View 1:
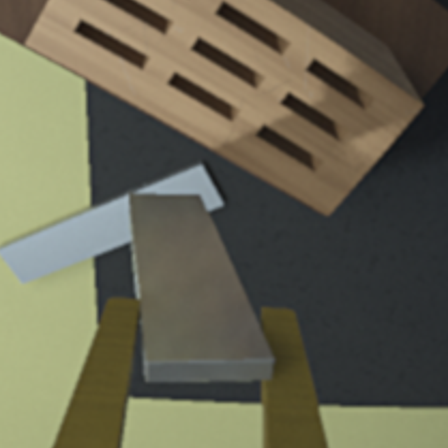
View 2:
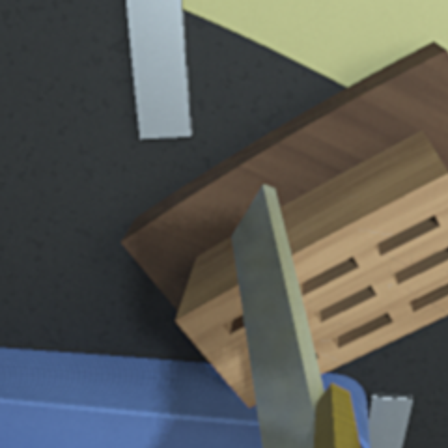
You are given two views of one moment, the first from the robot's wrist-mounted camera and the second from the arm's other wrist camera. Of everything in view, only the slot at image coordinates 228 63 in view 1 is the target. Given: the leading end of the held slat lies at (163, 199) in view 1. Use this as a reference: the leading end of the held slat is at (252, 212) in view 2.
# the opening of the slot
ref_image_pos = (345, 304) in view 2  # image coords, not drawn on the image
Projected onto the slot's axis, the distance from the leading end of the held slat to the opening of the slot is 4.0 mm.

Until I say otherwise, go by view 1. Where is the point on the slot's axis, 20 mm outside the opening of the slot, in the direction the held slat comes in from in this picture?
(229, 93)
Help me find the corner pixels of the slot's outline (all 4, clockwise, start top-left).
(198, 36), (265, 77), (256, 89), (189, 49)
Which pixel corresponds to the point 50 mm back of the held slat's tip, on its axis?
(181, 264)
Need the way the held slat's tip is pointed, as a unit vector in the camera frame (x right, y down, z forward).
[-0.07, -0.36, 0.93]
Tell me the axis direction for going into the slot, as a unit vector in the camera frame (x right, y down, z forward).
[0.07, -0.59, 0.80]
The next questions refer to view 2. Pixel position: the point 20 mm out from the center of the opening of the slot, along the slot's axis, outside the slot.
(348, 339)
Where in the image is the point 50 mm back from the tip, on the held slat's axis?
(277, 342)
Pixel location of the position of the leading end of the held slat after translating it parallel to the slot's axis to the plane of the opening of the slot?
(253, 207)
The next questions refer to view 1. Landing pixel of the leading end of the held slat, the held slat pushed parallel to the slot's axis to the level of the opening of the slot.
(164, 192)
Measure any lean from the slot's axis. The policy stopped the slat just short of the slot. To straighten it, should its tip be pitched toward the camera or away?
Its tip should be pitched toward the camera.
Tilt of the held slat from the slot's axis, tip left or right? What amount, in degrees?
Left, 7°
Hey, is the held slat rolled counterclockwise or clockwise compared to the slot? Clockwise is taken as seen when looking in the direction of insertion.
Counterclockwise
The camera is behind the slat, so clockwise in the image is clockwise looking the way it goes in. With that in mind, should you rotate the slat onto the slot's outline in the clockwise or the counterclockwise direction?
Rotate it in the clockwise direction.
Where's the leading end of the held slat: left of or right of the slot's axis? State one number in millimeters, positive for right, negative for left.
-15
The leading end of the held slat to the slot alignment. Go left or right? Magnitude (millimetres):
Right, 15 mm
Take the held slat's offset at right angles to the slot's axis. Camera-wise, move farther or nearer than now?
Nearer
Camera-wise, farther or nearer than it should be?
Farther
